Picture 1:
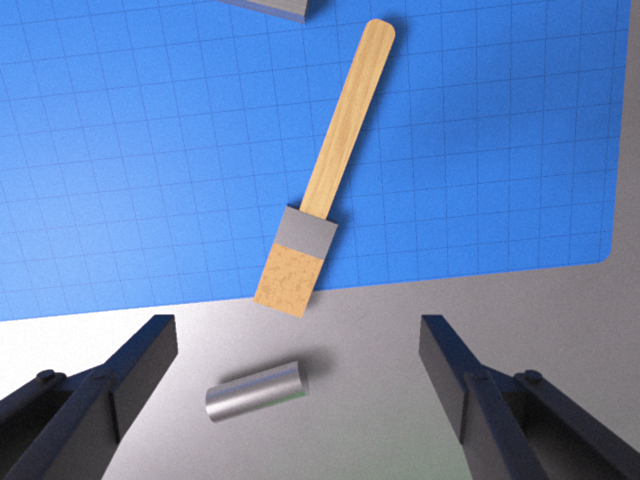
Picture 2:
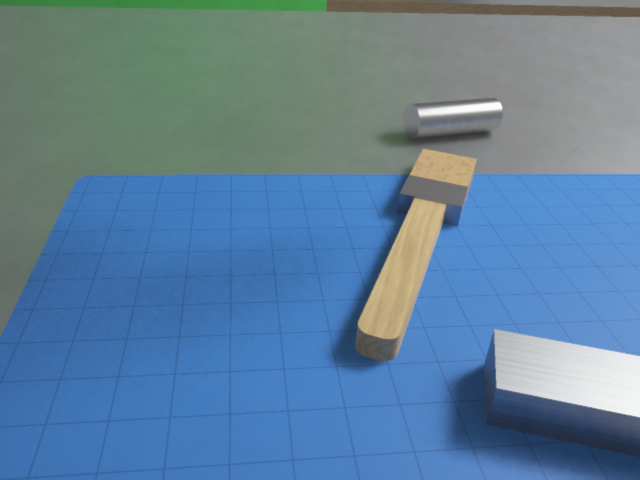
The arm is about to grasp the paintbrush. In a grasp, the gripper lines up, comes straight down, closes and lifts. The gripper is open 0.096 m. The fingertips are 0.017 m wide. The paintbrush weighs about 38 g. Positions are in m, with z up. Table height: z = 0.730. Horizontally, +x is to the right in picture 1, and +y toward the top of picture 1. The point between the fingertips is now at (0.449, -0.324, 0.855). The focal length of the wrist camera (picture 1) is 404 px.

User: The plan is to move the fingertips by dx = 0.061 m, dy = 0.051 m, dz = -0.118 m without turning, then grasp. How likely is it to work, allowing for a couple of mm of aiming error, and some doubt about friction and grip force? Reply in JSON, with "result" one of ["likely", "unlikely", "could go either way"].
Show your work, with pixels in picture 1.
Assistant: Open fingertips: (326, 175) and (475, 175)
Their height above the table: 0.006 m
Way in: a finger hits the paintbrush at (313, 189).
Answer: {"result": "unlikely"}
